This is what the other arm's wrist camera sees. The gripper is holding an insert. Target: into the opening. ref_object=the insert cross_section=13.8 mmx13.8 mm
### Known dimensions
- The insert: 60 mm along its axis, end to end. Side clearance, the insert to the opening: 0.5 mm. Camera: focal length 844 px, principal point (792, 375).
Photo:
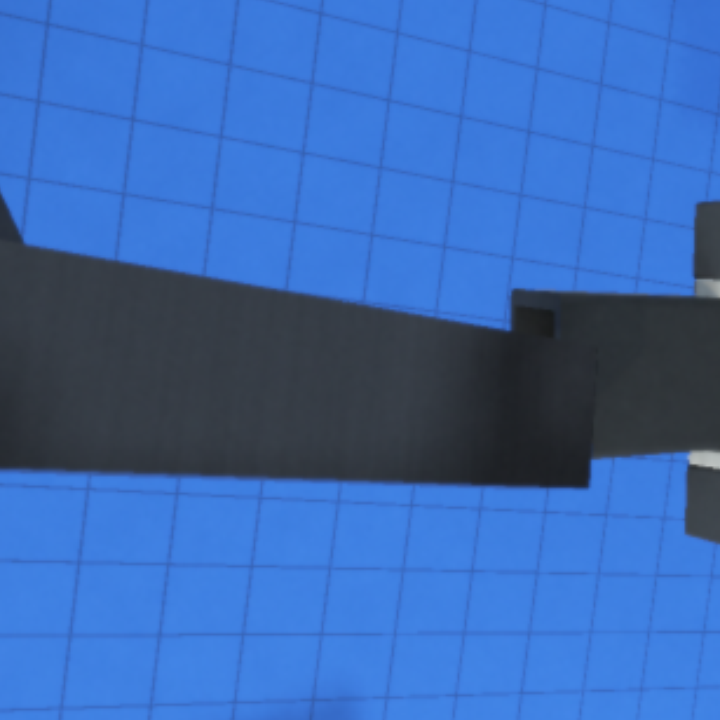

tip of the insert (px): (556, 420)
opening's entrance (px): (532, 370)
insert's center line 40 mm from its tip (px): (35, 369)
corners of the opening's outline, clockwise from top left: (515, 305), (554, 310), (552, 443), (513, 423)
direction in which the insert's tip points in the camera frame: [0.68, 0.13, 0.72]
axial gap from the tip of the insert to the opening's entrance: 2.4 mm
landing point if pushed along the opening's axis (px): (579, 419)
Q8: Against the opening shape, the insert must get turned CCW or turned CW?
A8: CW
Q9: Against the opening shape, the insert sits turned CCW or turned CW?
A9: CCW
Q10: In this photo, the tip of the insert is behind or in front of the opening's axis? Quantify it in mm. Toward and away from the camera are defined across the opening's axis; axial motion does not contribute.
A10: in front, 15.1 mm
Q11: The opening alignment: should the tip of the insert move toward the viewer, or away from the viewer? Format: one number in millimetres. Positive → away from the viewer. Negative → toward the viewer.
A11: 15.1
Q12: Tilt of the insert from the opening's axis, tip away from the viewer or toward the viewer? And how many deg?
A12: away, 12.4°
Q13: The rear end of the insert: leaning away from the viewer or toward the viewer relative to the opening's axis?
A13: toward
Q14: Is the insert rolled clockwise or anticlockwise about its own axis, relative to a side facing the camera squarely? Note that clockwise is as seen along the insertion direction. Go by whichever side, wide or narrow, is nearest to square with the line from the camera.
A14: anticlockwise
